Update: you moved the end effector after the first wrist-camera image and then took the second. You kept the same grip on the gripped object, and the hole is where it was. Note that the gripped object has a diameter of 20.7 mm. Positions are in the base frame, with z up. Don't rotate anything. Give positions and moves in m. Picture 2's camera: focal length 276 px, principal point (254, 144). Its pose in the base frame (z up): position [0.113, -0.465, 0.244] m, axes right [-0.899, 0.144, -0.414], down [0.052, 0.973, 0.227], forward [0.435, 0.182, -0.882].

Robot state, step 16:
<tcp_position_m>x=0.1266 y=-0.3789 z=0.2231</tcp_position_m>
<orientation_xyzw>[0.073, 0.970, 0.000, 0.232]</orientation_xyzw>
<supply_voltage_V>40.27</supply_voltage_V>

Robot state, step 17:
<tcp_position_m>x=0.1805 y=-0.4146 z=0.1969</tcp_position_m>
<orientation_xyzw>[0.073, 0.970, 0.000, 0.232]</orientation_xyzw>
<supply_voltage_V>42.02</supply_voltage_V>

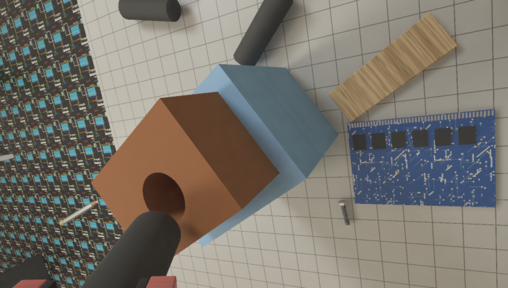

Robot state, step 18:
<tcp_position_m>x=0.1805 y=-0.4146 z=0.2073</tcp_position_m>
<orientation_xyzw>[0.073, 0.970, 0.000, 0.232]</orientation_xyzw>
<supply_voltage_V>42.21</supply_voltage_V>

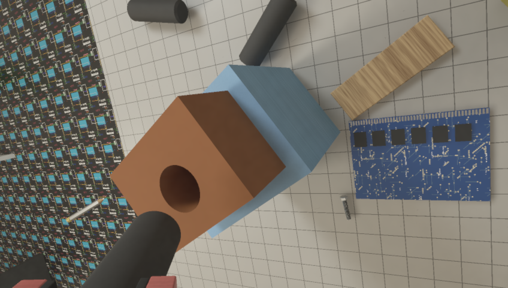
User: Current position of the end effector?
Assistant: x=0.1805 y=-0.4146 z=0.2073
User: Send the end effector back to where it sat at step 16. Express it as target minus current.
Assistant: x=-0.0539 y=0.0357 z=0.0158
